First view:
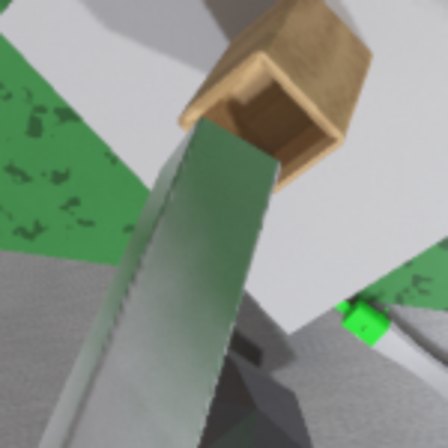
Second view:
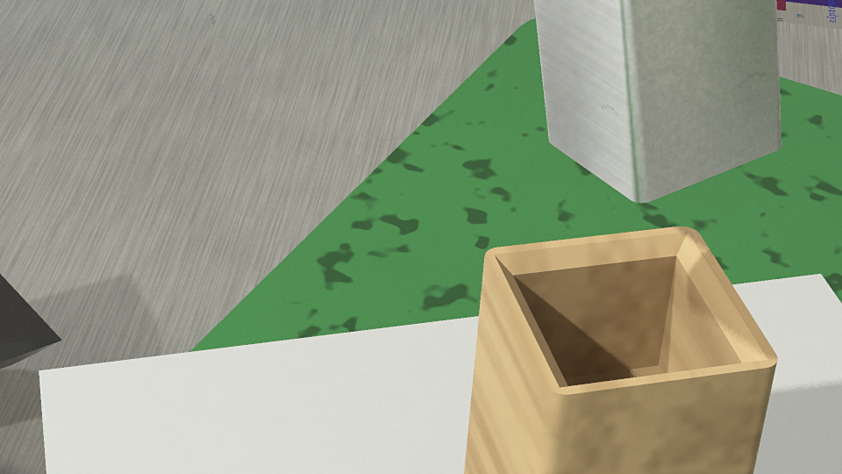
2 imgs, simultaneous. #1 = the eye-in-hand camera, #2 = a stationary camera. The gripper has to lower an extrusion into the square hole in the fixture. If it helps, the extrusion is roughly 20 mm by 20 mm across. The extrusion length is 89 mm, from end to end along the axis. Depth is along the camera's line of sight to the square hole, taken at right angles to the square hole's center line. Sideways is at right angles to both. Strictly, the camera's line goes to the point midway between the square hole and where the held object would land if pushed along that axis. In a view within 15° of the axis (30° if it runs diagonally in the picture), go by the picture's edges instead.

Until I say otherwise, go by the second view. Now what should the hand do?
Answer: Tilt the extrusion's back end 11° to the right and 3° toward the viewer, pivoting on its tip. Roll it 13° clockwise, as seen from its back end. Shift the extrusion 1.3 mm to the left and 3.7 mm toward the viewer. Then slide it straight in.
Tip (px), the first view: [218, 168]
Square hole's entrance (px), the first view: [258, 130]
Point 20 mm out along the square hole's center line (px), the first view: [238, 168]
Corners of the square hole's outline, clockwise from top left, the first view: [193, 122], [259, 68], [326, 138], [256, 189]
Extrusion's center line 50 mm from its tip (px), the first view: [154, 341]
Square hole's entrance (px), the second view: [627, 305]
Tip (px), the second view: [663, 142]
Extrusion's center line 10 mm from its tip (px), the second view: [657, 64]
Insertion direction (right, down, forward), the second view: [-0.06, 0.81, 0.59]
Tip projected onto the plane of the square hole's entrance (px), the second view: [640, 288]
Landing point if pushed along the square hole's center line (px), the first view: [241, 128]

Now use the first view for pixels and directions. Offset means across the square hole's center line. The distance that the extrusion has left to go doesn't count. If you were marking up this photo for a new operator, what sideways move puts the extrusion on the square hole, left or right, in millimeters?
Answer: Right, 3.6 mm

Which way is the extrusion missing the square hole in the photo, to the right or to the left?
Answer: It's missing it to the left.

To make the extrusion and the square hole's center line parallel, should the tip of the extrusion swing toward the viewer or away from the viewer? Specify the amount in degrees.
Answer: Away, 10°
